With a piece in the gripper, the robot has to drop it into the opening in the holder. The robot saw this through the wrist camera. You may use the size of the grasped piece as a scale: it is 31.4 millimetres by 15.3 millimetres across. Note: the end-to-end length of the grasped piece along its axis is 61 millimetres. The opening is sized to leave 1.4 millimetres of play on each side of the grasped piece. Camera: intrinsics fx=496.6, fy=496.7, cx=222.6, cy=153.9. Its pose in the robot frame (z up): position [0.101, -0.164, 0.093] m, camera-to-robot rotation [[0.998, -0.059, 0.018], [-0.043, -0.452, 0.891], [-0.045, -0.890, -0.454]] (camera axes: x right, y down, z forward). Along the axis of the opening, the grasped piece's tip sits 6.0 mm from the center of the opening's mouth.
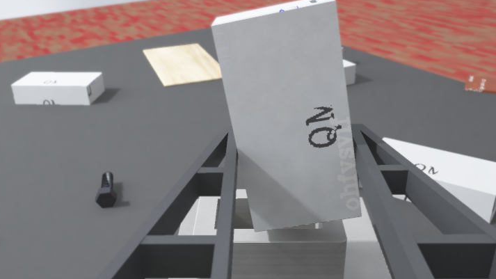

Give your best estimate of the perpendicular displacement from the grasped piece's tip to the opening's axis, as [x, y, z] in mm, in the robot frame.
[-10.4, 10.0, 0.0]

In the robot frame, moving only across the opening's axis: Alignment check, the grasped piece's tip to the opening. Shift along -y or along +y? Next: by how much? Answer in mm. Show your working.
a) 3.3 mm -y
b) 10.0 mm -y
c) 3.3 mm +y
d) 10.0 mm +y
Move right ≈ -11.9 mm, along [0.99, -0.16, 0.00]
Move to the far side ≈ 8.2 mm, along [0.16, 0.99, 0.00]
y: -11.9 × -0.16 + 8.2 × 0.99 = 10.0 mm
Answer: d

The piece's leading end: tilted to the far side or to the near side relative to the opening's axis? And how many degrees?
5 degrees to the near side

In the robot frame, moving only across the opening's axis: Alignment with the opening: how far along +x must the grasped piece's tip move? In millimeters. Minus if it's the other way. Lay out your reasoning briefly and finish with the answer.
Move right ≈ -11.9 mm, along [0.99, -0.16, 0.00]
Move to the far side ≈ 8.2 mm, along [0.16, 0.99, 0.00]
x: -11.9 × 0.99 + 8.2 × 0.16 = -10.5 mm
Answer: -10.5

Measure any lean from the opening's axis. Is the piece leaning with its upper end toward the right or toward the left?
Its upper end is leaning toward the left.

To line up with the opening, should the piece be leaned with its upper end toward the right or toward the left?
Its upper end should be leaned toward the right.

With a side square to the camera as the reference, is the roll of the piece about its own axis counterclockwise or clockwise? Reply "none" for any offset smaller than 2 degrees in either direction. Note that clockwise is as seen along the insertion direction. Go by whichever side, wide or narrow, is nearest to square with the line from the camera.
none

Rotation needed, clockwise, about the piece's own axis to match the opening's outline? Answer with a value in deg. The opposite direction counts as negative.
0

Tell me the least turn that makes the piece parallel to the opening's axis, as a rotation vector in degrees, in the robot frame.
[6, 9, 0]

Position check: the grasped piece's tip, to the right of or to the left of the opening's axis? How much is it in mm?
11.9 mm right

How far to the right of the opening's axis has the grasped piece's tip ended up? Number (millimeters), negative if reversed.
11.9

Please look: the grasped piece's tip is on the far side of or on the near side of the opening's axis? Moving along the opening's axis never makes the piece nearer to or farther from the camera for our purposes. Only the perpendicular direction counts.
near side

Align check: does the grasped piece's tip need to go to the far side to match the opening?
yes

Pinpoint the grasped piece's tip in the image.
(305, 212)

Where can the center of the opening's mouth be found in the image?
(267, 212)

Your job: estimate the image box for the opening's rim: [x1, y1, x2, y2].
[214, 197, 323, 229]

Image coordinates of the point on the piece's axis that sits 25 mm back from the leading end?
(292, 137)

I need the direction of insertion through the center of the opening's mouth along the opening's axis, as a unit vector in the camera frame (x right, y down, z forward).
[0.04, 0.89, 0.45]

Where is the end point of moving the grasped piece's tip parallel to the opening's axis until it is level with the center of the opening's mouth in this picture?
(304, 228)

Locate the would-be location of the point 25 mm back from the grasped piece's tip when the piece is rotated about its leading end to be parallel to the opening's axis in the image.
(308, 139)
